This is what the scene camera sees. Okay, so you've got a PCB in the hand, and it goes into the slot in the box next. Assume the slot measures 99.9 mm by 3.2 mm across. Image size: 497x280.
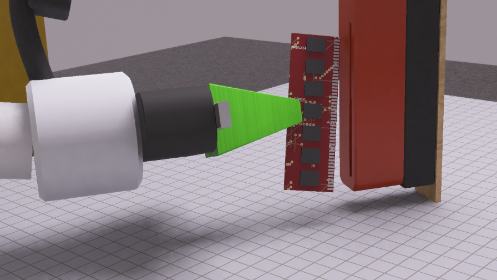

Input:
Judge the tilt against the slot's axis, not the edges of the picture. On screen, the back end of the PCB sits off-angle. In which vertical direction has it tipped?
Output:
Up
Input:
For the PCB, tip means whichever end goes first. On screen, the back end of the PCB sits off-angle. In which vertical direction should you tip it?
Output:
Down
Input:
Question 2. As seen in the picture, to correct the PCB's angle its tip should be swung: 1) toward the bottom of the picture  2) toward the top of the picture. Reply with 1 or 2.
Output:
2
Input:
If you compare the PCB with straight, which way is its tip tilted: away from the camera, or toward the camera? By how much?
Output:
Toward the camera, 5 degrees
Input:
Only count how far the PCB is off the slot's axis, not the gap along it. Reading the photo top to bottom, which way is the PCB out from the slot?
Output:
Toward the bottom
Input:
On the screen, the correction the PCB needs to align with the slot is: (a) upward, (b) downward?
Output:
(a) upward
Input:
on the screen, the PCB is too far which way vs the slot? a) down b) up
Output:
a
